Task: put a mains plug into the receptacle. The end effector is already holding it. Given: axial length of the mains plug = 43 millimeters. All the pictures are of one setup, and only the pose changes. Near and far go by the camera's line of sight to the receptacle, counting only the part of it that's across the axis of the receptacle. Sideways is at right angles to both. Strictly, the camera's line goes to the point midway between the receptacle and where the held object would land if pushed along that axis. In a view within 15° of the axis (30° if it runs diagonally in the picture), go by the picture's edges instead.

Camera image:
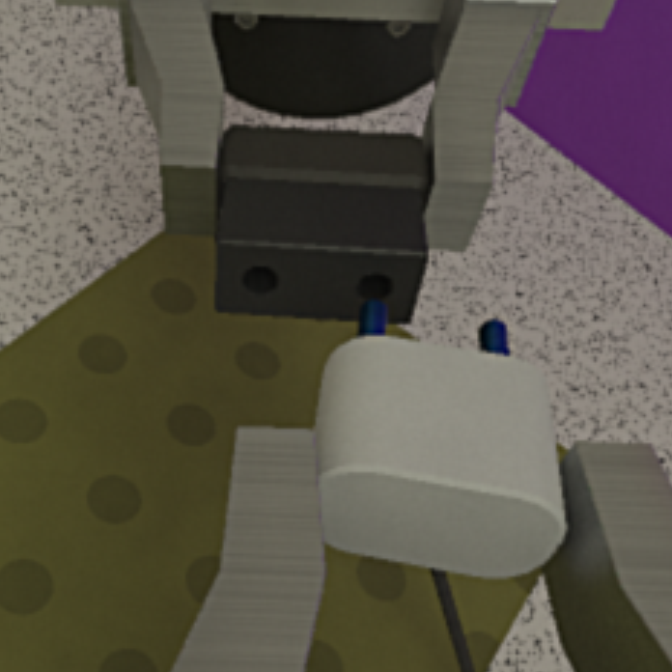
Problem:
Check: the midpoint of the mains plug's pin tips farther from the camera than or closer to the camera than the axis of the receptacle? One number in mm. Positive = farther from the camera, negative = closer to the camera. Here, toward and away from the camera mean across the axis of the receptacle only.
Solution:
4.2

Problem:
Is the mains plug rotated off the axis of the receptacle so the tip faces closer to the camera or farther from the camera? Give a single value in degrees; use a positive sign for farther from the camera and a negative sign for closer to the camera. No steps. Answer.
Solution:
5
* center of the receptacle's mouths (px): (317, 285)
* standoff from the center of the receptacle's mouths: 6.3 mm

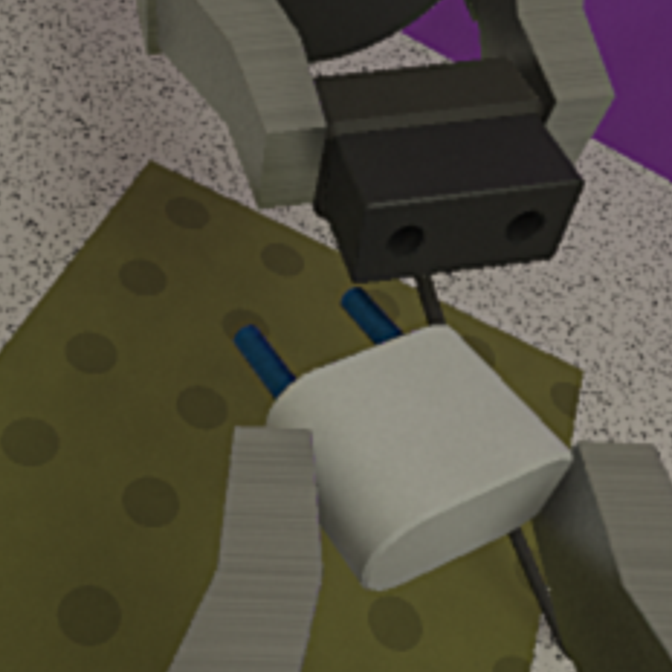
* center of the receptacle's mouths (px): (465, 235)
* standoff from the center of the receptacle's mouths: 5.2 mm

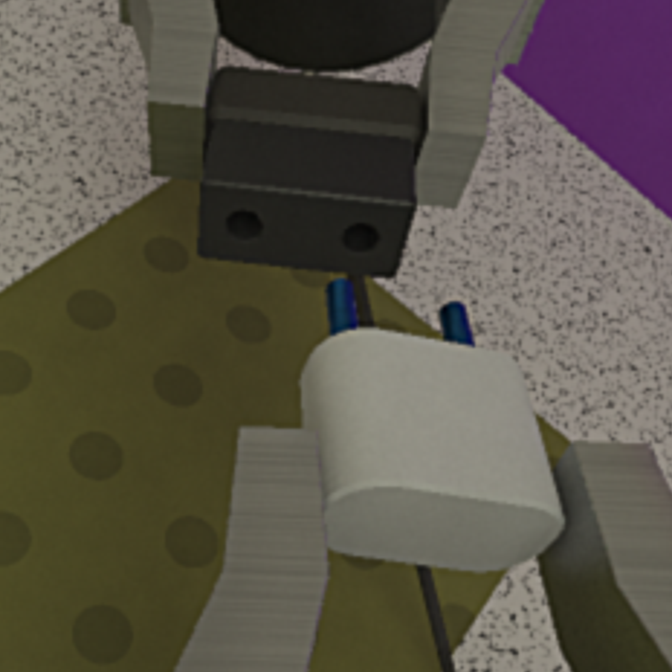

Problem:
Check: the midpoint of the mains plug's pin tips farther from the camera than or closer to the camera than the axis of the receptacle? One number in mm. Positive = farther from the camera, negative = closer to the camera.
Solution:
5.4

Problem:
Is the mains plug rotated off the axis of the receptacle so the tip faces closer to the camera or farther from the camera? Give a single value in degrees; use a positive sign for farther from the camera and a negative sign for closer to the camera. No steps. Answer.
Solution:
-1
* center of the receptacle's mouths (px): (301, 233)
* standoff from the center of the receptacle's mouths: 10.0 mm

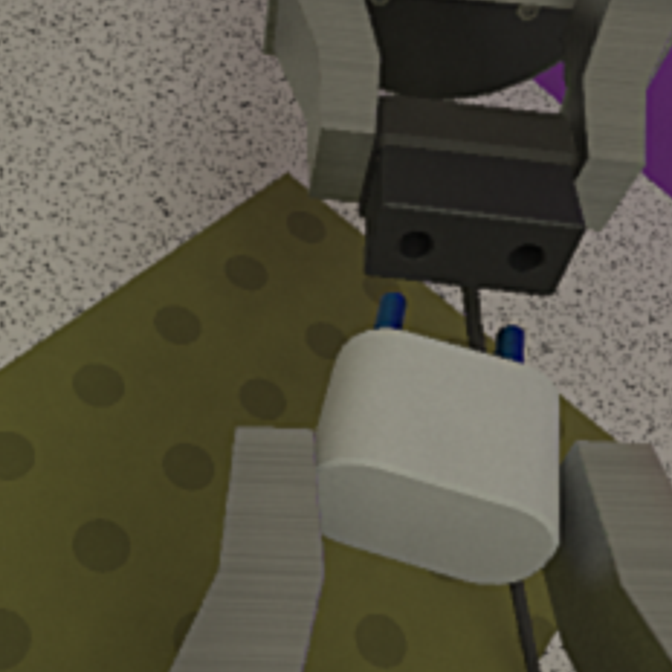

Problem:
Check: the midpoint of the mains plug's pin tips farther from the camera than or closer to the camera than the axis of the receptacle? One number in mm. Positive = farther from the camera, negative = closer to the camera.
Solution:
-1.6

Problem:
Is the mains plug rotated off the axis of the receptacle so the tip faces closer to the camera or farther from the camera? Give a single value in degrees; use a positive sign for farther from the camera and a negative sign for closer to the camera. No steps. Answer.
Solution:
5
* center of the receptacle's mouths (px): (470, 253)
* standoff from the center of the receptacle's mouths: 17.7 mm

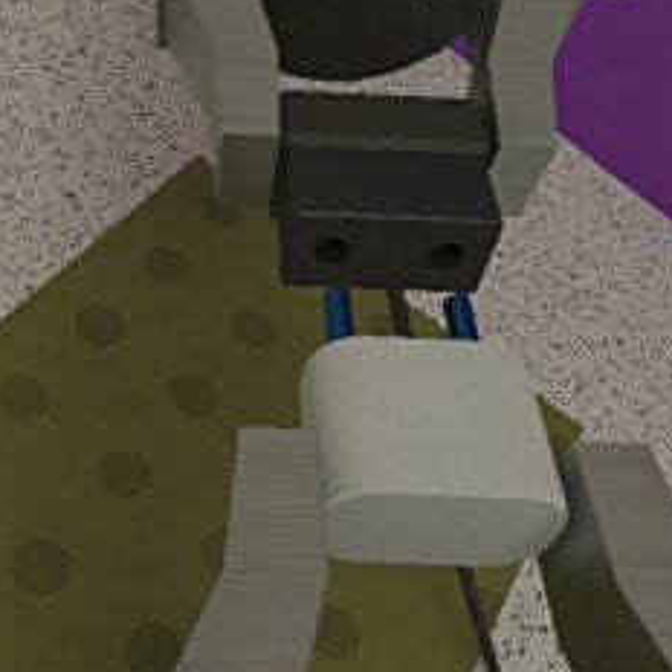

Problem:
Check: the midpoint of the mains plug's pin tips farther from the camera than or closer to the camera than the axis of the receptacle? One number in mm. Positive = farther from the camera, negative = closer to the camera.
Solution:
0.0

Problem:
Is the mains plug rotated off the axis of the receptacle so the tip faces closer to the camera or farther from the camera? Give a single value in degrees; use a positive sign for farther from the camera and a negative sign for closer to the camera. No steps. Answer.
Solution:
0
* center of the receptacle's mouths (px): (388, 255)
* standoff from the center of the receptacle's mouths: 10.2 mm

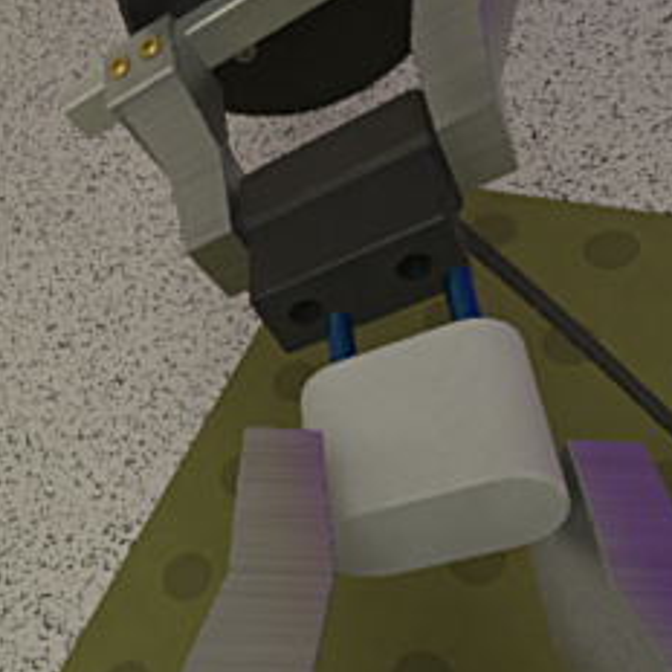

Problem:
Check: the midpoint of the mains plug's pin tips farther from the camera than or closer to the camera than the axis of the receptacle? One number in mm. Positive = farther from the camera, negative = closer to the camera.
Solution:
-1.8

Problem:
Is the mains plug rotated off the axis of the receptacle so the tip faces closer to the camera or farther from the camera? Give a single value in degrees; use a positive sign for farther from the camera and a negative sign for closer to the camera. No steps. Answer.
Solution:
0
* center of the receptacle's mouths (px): (359, 292)
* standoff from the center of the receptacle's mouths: 5.0 mm

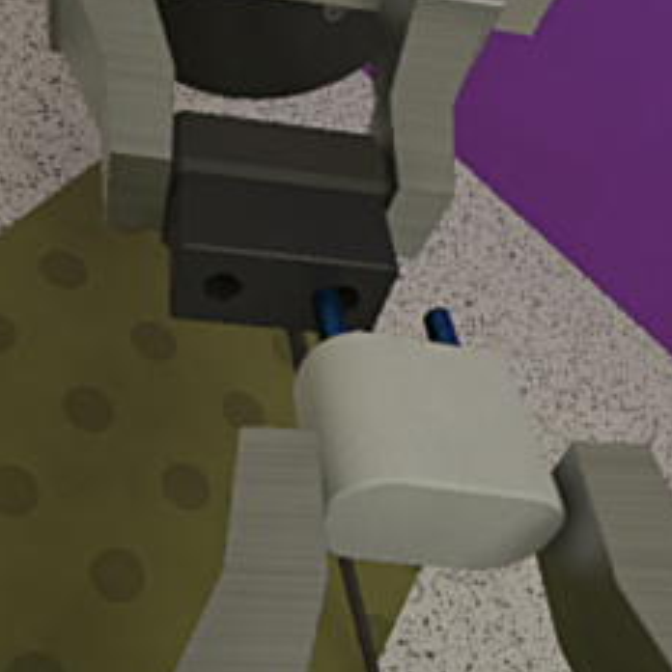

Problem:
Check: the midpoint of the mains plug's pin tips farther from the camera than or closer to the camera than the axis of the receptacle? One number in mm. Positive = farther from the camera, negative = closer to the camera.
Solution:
6.3

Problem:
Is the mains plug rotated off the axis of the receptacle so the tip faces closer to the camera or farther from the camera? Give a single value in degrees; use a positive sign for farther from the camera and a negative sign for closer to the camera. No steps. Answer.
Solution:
3
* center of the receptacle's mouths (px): (281, 295)
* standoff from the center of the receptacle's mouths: 0.2 mm

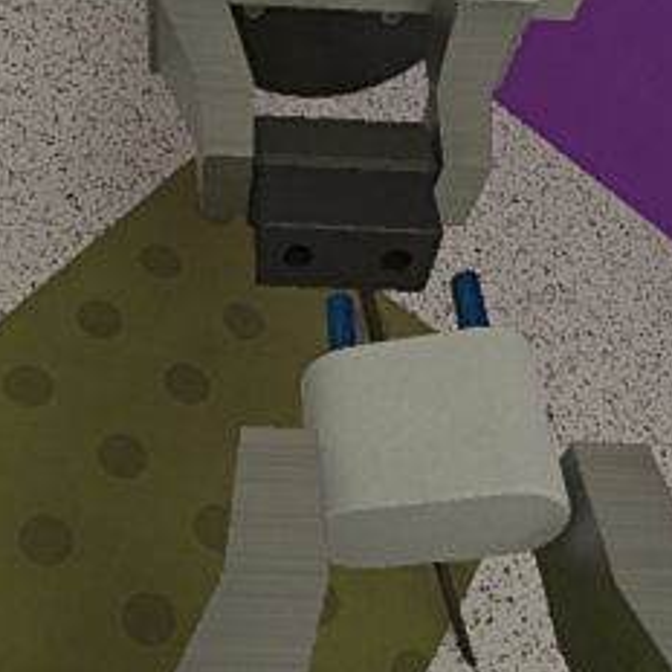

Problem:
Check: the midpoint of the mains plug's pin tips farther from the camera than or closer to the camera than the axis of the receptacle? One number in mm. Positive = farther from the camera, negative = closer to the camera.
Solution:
-15.3

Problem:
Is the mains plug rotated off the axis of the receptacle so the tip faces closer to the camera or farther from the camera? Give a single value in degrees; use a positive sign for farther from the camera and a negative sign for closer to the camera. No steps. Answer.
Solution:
-2
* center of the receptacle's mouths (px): (346, 260)
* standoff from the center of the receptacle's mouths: 27.0 mm
